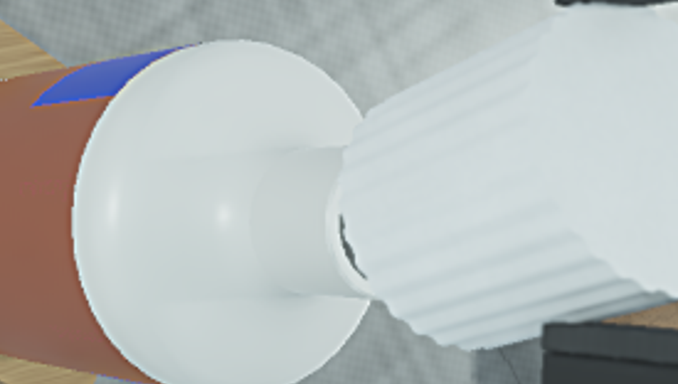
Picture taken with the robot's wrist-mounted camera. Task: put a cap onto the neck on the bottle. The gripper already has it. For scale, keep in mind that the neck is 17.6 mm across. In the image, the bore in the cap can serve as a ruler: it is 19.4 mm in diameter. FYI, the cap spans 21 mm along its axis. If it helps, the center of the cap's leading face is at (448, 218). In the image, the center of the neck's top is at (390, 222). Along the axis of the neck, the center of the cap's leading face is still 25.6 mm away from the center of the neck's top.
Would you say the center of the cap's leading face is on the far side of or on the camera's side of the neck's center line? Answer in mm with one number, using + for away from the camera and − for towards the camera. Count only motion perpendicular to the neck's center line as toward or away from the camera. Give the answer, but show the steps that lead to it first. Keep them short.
Leading end at (448, 218), neck at (390, 222)
Gap along the axis ≈ 25.6 mm
Pushed straight on, it lands at (262, 217)
Its miss has a component of 128.7 px towards the camera
Scale that way ≈ 7.36 px/mm
Offset = 128.7 / 7.36 = 17.5 mm
Answer: -17.5
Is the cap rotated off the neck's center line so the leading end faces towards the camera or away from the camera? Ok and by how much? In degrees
1° away
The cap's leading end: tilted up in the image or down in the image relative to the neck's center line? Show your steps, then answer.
Leading end at (448, 218)
20 mm back along its center line: (642, 146)
If it were straight, that would be at (651, 220)
The difference has a component of 74.0 px up in the image
At about 13.08 px/mm, that's 74.0 / 13.08 = 5.7 mm
Its back end leans asin(5.7 / 20) = 17° that way, so its leading end points down in the image
Answer: Down
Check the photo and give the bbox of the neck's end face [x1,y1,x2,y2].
[327, 143, 451, 300]
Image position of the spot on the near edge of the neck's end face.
(327, 221)
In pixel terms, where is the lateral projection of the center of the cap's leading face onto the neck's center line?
(591, 224)
